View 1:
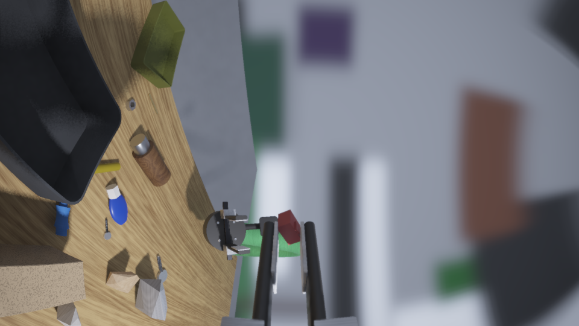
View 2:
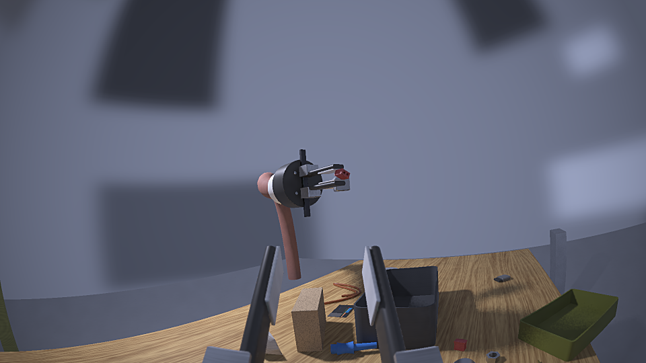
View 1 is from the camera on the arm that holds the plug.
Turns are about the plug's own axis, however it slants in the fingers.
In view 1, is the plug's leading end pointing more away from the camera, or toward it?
away
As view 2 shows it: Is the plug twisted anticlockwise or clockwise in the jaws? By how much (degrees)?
26.0° clockwise
